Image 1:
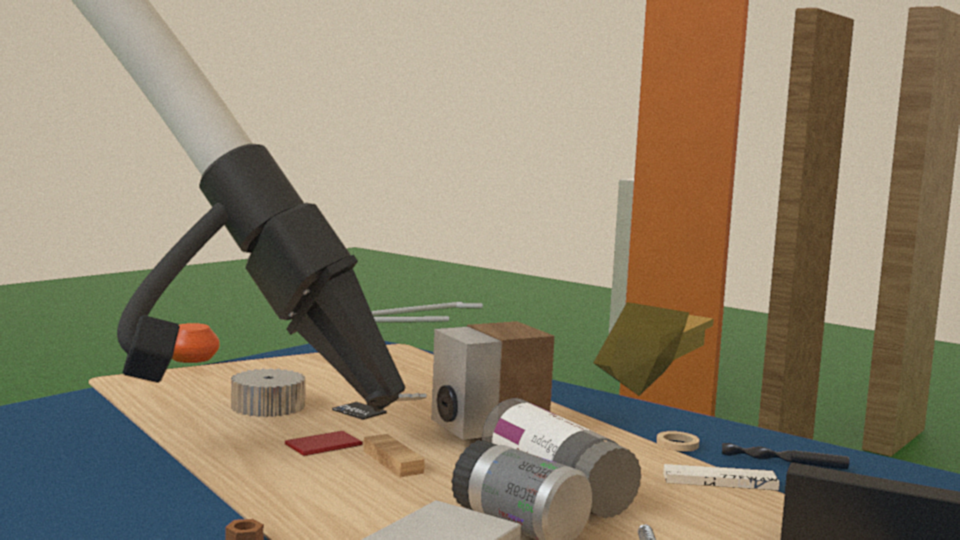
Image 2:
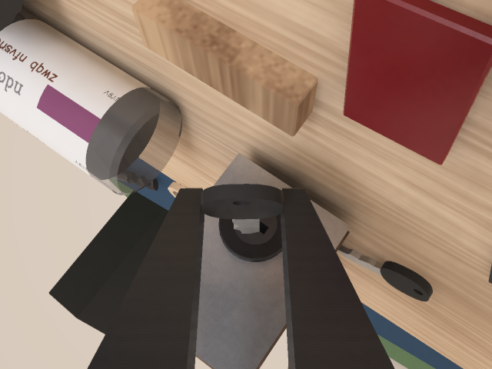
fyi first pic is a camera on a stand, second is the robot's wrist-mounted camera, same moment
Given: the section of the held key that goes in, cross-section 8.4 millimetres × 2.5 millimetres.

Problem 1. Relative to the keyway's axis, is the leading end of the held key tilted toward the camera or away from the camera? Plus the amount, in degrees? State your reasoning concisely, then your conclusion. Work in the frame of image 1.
Leading end at (425, 395)
30 mm back along its center line: (383, 398)
If it were straight, that would be at (383, 400)
The difference has a component of 0.3 px toward the camera
At about 0.61 px/mm, that's 0.3 / 0.61 = 0.5 mm
Its back end leans asin(0.5 / 30) = 1° that way, so its leading end points away from the camera
So: away, 1°

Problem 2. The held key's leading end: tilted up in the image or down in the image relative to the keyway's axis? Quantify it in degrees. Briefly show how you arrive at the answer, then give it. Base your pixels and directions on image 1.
Leading end at (425, 395)
30 mm back along its center line: (383, 398)
If it were straight, that would be at (383, 400)
The difference has a component of 2.2 px up in the image
At about 1.58 px/mm, that's 2.2 / 1.58 = 1.4 mm
Its back end leans asin(1.4 / 30) = 3° that way, so its leading end points down in the image
So: down, 3°

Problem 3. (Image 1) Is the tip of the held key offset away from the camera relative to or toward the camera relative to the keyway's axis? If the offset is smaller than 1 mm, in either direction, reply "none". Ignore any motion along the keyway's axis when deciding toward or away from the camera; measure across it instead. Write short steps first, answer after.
Image 1: leading end at (425, 395), keyway at (444, 403)
Image 2: leading end at (245, 229), keyway at (255, 223)
Let g be the gap along the axis, d the offset away from image 1's camera, and s the offset downward in image 1
s ≈ -6.5 mm
In image 1 it looks 11.7 mm out along the axis: 0.9 g + 0.44 d = 11.7
In image 2 it looks -2.8 mm across the axis (right is positive): 0.97 d + 0.24 s = -2.8
Solving: g = 13.6 mm, d = -1.3 mm
So: toward

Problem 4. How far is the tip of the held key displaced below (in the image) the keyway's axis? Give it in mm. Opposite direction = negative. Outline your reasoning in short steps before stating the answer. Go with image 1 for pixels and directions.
Leading end at (425, 395), keyway at (444, 403)
Gap along the axis ≈ 13.7 mm
Pushed straight in, it lands at (444, 393)
Its miss has a component of 9.9 px up in the image
Scale that way ≈ 1.53 px/mm
Offset = 9.9 / 1.53 = 6.5 mm
So: -6.5

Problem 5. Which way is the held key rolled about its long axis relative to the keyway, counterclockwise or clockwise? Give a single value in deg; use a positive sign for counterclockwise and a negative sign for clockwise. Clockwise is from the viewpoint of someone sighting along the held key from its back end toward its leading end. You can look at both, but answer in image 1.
35
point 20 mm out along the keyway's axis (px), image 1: (417, 406)
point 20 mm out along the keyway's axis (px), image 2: (256, 205)
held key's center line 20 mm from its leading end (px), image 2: (243, 213)
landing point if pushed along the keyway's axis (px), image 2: (245, 240)
